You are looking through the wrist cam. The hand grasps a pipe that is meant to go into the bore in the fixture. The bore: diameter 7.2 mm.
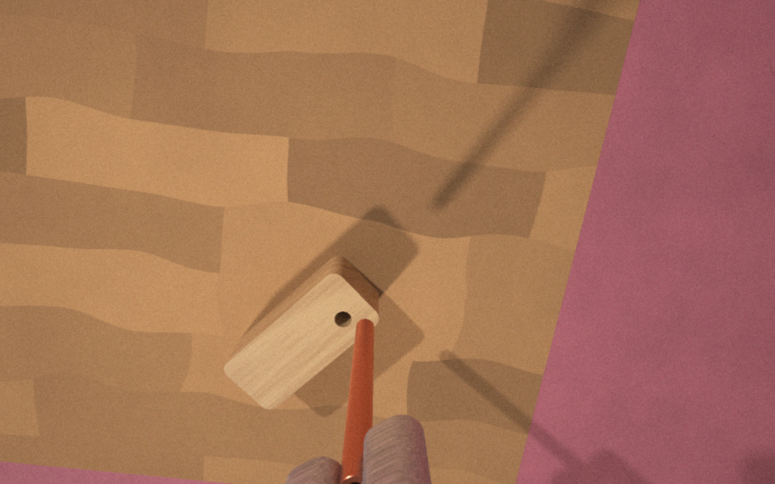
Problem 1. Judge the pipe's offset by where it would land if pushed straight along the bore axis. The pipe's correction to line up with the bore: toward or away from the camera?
Away
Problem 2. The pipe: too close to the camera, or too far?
Too close
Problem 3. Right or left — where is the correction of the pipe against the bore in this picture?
Left
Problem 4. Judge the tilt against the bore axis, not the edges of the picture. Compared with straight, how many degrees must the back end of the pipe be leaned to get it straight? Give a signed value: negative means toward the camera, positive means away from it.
+3°
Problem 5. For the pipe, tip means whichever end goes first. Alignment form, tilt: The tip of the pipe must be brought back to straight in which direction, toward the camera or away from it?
The tip must be brought back 3° toward the camera.
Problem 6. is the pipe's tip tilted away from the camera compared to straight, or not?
yes
